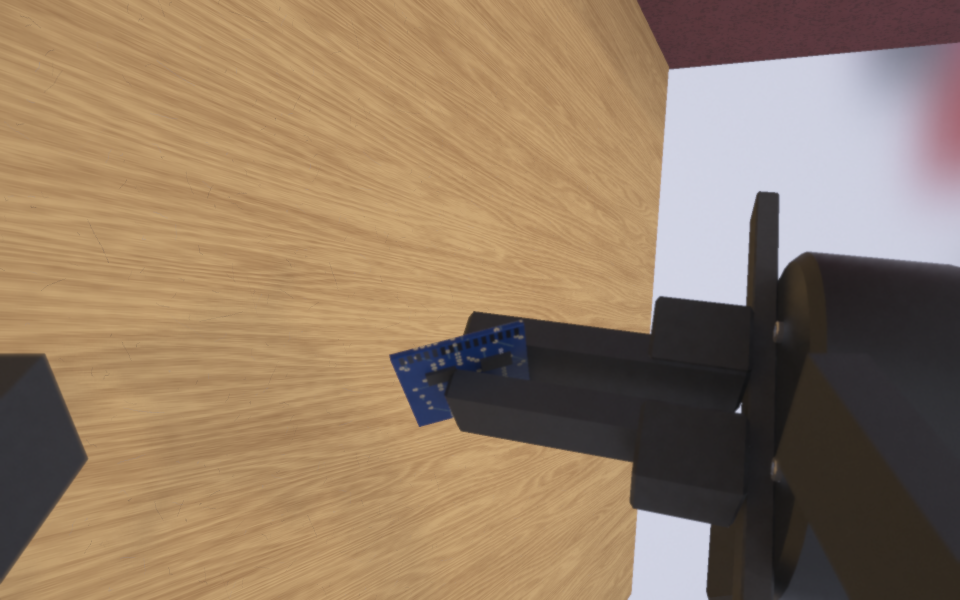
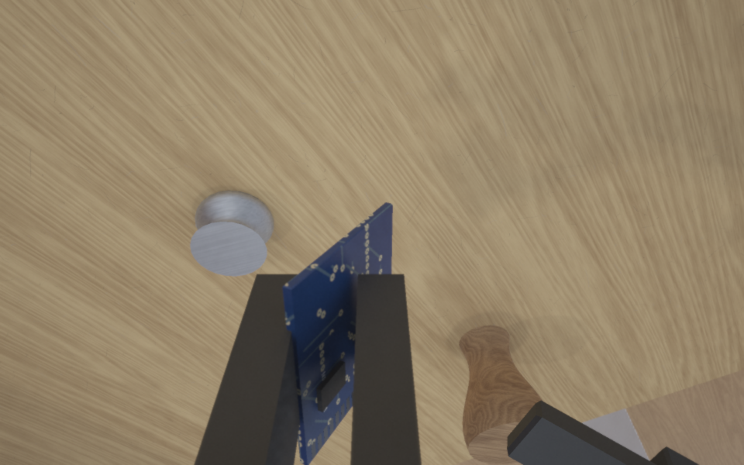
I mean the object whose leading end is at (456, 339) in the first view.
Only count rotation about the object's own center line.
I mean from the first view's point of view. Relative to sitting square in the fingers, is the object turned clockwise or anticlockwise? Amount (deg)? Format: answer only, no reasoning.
anticlockwise, 28.2°

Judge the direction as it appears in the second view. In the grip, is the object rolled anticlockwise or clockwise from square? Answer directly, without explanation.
clockwise

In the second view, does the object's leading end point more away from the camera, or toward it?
away

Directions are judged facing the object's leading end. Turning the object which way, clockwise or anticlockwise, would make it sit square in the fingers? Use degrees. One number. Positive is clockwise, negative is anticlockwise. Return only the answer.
28.2

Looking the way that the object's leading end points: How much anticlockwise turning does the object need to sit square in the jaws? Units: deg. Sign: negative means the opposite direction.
28.2
